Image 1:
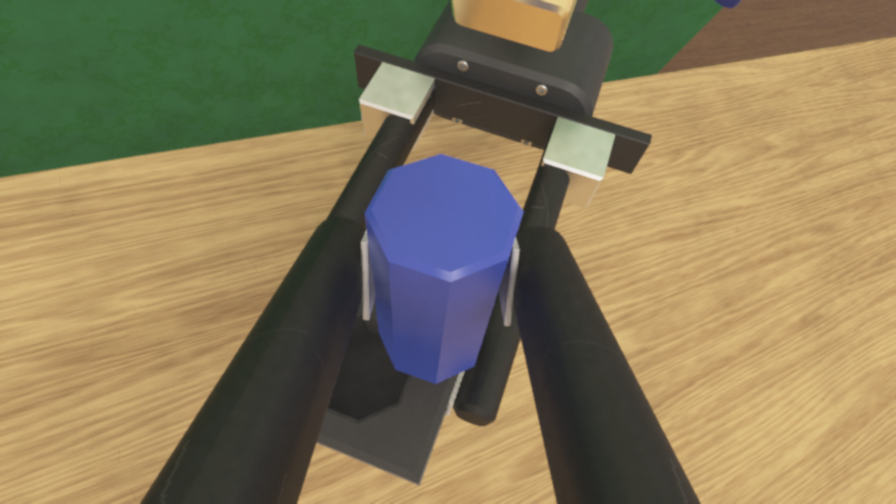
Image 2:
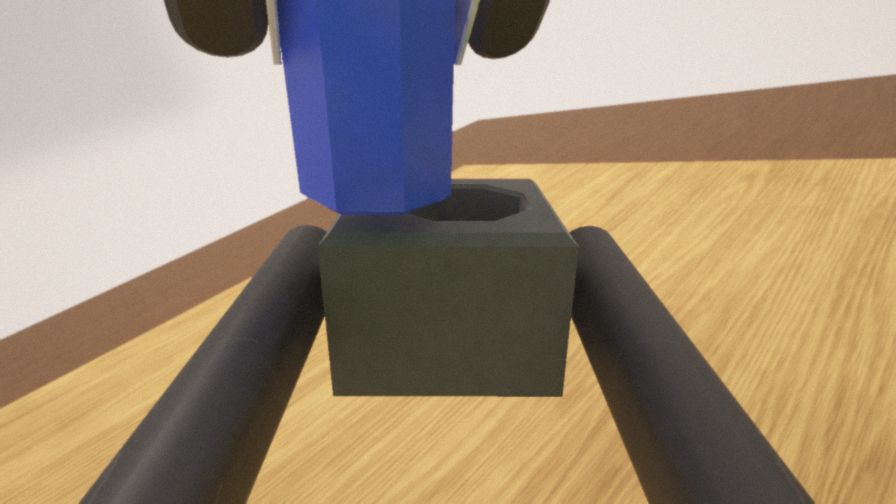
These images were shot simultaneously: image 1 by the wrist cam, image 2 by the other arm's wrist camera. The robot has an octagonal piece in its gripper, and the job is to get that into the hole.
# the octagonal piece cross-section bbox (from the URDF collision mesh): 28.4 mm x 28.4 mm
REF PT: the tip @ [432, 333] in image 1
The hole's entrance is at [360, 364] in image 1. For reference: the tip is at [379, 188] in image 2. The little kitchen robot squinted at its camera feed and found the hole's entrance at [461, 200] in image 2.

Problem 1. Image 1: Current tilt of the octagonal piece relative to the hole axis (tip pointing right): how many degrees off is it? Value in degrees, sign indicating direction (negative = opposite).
-1.4
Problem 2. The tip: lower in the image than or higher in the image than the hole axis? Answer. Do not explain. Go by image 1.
higher
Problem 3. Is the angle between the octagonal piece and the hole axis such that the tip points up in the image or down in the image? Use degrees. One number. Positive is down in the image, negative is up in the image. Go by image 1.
+6.8
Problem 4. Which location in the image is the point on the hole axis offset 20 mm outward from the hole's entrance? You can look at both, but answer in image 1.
[351, 346]
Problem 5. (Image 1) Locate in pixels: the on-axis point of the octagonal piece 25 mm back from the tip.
[437, 292]
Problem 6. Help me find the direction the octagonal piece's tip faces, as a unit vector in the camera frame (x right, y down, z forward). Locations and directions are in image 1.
[-0.07, 0.54, 0.84]
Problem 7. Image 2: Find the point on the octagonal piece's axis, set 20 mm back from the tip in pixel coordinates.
[373, 84]
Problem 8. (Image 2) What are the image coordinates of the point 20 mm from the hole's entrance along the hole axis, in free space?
[462, 111]
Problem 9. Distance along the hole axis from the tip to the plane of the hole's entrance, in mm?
6.6 mm
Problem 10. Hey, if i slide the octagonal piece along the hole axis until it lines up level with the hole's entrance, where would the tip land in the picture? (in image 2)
[380, 219]
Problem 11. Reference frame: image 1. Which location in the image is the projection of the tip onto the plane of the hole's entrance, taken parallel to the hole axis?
[432, 339]
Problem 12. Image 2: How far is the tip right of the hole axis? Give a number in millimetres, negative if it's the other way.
-17.7
